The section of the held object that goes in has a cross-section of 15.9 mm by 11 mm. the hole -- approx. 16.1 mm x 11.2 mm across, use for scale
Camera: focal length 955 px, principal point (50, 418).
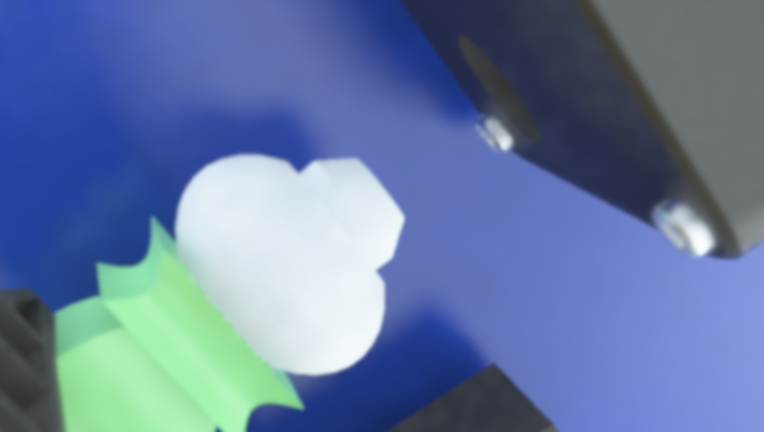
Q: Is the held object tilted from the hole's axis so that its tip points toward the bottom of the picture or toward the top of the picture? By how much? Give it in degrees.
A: 0 degrees
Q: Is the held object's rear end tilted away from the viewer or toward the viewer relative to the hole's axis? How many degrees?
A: toward, 1 degree
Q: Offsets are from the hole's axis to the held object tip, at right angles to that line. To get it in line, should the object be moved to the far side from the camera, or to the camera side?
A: To the camera side, 1.8 mm.
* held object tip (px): (379, 188)
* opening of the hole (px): (499, 89)
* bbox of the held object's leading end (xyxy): [356, 158, 403, 218]
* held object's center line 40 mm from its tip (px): (132, 386)
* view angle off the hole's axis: 79 degrees
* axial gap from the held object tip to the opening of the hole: 0.0165 m
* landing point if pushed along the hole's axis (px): (498, 94)
